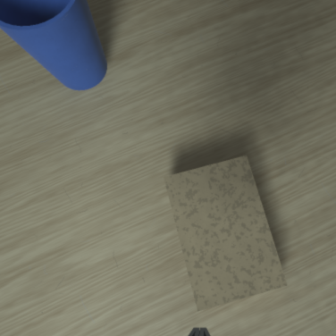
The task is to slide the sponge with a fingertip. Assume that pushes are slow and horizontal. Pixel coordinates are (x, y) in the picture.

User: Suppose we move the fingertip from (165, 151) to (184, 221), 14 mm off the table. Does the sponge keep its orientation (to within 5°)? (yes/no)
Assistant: no
